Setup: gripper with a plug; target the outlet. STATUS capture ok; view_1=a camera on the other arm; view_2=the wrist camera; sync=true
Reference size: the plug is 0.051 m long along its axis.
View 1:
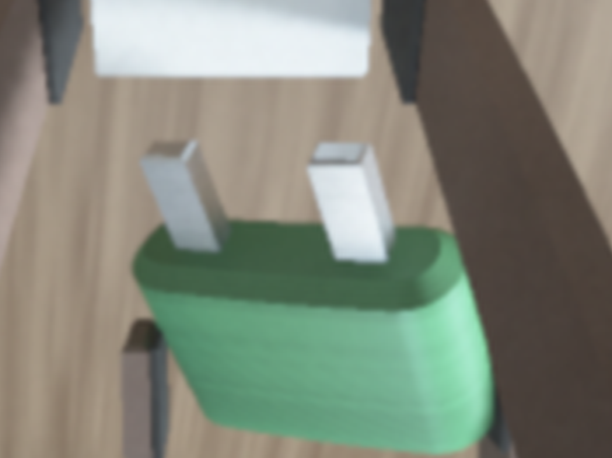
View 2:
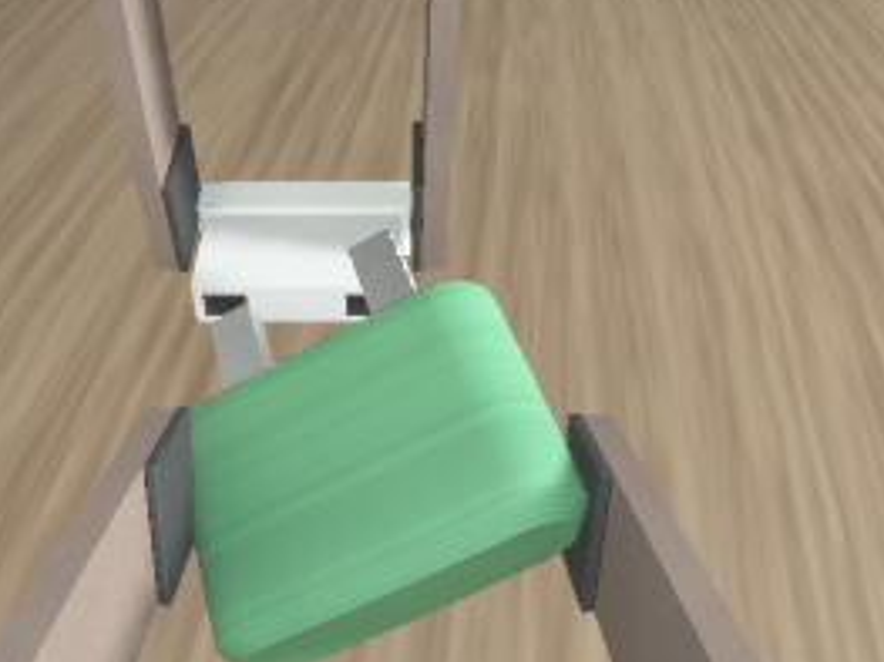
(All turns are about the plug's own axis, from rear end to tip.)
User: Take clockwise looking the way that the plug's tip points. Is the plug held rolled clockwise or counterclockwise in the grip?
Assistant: Counterclockwise

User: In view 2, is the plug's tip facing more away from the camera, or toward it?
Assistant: Away

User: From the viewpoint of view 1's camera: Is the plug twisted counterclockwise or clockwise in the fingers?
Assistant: Clockwise

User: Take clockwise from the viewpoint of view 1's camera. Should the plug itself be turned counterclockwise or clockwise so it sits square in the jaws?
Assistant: Counterclockwise

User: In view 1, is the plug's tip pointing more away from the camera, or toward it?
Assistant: Toward
